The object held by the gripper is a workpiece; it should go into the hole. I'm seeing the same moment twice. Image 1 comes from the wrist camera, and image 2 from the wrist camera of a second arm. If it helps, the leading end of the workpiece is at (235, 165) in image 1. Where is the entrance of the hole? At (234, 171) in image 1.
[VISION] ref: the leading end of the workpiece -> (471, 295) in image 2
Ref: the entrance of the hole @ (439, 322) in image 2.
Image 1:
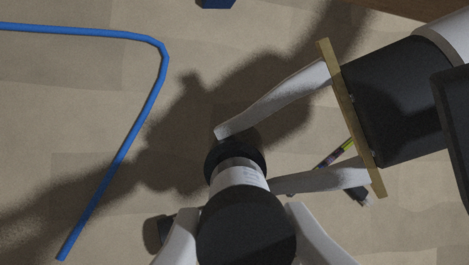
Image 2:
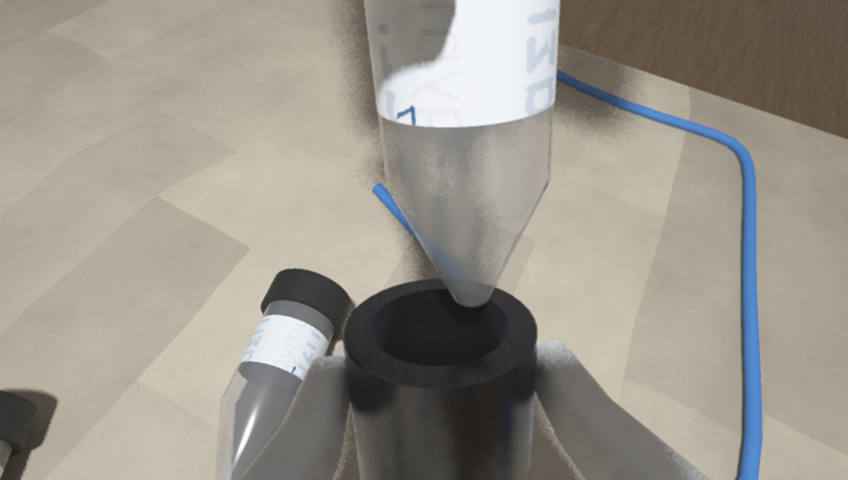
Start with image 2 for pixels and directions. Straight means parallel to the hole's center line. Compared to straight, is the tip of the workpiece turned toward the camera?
No
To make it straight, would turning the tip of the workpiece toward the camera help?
Yes
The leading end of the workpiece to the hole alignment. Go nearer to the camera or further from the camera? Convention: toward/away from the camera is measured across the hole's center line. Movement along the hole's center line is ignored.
Further
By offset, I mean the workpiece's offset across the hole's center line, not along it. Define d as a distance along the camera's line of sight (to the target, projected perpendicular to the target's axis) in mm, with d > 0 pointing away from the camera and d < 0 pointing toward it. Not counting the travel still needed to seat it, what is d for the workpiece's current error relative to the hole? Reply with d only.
-3.0
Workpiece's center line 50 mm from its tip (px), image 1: (240, 205)
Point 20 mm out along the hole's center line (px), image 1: (233, 184)
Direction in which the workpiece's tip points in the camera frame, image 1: [-0.05, -0.24, 0.97]
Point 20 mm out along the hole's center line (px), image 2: (435, 236)
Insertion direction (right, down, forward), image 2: [0.04, 0.92, 0.40]
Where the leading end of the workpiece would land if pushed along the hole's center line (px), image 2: (471, 330)
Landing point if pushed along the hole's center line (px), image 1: (235, 160)
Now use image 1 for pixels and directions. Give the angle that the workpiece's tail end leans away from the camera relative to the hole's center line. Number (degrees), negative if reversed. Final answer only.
-1.2
